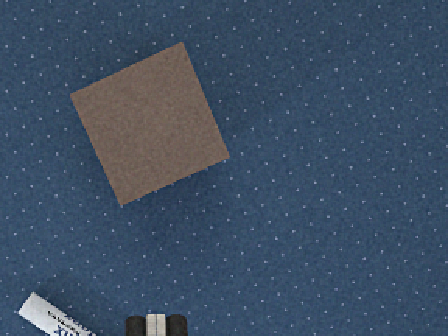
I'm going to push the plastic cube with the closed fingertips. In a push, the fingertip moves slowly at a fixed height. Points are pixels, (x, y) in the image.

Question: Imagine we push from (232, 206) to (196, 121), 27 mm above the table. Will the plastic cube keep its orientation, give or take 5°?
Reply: No.
